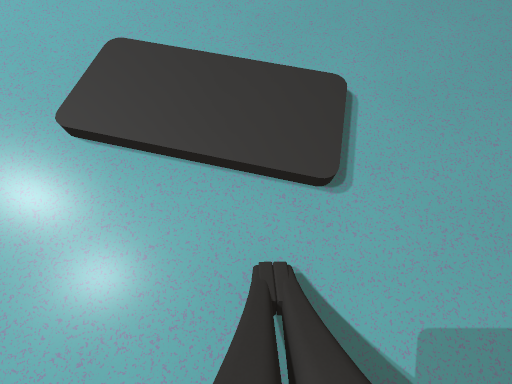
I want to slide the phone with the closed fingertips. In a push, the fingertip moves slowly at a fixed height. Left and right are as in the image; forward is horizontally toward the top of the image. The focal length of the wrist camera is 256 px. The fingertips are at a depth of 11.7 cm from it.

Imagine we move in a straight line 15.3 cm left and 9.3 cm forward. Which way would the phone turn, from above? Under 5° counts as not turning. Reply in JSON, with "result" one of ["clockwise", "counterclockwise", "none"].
{"result": "none"}

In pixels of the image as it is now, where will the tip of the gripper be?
(14, 107)
